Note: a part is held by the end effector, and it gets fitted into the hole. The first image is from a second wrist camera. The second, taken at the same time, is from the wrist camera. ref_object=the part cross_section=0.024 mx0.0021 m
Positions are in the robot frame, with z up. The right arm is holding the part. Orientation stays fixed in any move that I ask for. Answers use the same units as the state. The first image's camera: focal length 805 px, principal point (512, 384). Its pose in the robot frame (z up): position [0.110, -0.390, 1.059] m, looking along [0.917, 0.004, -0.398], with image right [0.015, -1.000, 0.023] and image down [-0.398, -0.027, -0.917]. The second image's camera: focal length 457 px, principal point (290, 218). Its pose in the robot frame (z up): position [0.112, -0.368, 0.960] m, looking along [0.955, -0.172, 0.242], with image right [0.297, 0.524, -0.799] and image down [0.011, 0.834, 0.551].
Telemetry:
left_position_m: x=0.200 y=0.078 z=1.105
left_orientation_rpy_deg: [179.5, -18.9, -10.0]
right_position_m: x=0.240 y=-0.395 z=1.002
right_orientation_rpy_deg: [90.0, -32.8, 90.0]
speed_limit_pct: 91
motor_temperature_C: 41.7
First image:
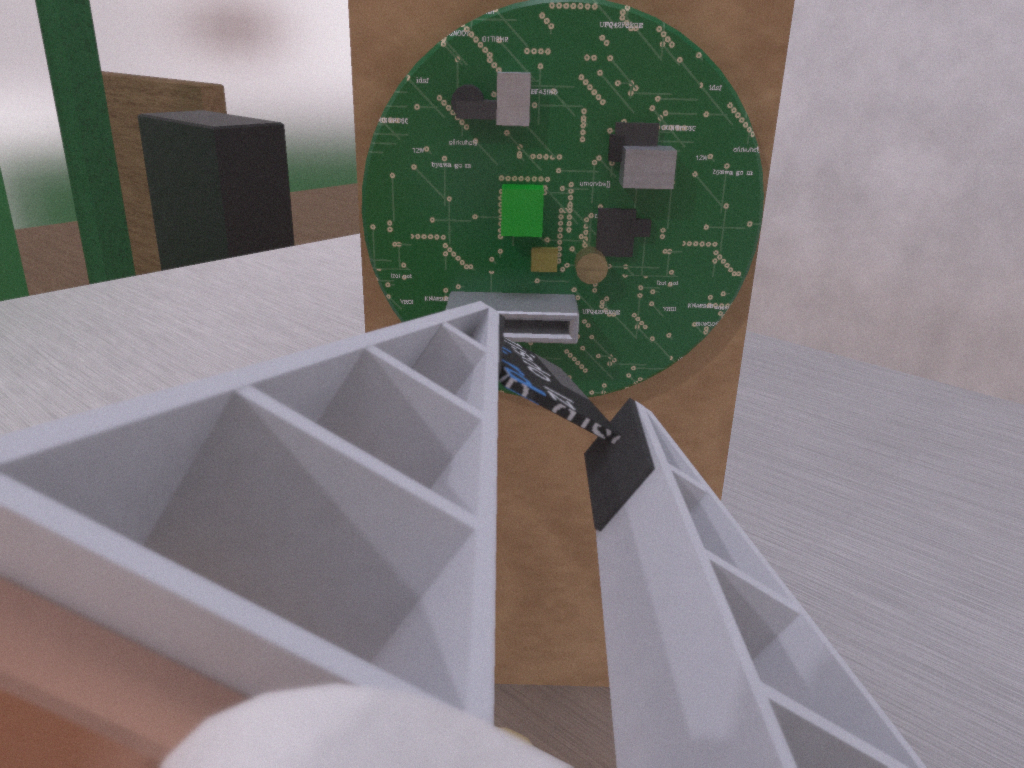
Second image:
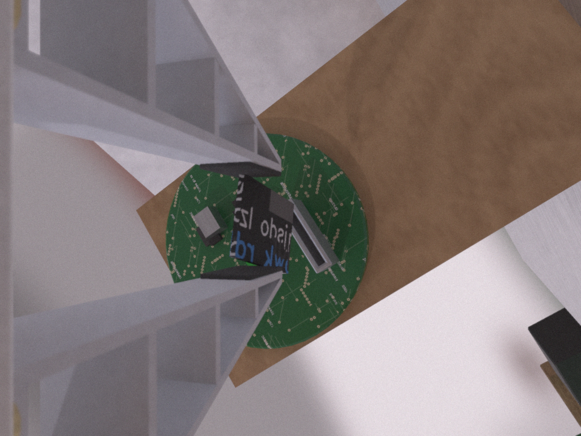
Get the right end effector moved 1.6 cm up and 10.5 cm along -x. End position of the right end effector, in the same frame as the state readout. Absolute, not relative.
x=0.135 y=-0.395 z=1.018
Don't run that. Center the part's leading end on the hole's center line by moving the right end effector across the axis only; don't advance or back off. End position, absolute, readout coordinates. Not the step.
x=0.240 y=-0.395 z=1.001
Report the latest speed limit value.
91%
